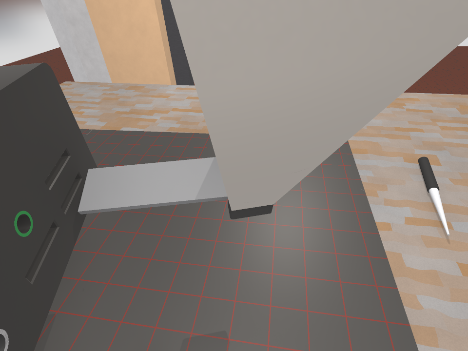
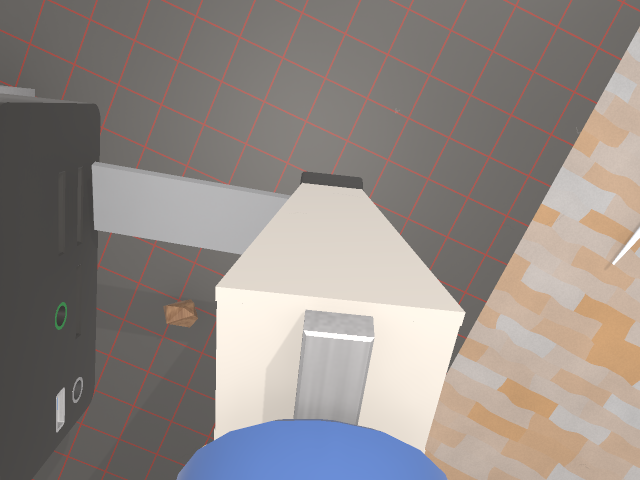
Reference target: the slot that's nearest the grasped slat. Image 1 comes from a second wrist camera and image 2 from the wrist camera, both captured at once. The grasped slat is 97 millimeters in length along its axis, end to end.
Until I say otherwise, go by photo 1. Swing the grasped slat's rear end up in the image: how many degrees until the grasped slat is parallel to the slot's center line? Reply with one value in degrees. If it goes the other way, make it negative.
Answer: 2

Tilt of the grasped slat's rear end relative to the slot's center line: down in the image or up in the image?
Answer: down

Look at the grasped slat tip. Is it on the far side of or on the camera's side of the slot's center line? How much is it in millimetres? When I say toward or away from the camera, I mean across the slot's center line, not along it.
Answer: far side, 5 mm

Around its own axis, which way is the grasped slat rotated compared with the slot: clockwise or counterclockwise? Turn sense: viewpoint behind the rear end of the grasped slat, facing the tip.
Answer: counterclockwise

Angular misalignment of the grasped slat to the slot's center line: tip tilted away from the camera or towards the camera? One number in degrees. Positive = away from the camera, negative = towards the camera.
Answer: 3

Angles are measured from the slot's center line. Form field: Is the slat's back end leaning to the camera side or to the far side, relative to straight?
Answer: The back end leans 3° to the camera side.

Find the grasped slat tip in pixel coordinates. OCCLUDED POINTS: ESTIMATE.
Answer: [84, 190]

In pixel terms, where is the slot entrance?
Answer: [72, 191]

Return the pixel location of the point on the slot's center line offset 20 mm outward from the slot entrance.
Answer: [114, 185]

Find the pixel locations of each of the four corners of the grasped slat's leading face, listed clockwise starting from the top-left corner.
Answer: [88, 169], [90, 172], [80, 214], [77, 211]

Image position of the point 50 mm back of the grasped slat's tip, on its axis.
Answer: [183, 181]

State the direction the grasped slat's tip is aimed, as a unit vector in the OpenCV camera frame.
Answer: [-0.99, 0.10, -0.05]

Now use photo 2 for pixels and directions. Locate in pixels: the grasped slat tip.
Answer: [94, 196]

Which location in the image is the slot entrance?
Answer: [80, 206]

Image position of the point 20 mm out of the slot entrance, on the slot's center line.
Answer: [139, 212]

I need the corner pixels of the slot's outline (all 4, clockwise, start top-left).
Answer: [78, 169], [83, 168], [81, 242], [77, 244]

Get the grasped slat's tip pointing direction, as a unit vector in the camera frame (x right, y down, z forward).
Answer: [-0.99, -0.17, -0.04]

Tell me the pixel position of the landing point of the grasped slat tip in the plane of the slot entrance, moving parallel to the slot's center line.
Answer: [84, 195]

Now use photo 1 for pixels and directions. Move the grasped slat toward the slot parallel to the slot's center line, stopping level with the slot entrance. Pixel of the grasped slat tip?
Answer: [77, 191]

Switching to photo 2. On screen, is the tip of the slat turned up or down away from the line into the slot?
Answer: up

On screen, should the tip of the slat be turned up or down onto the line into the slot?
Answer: down
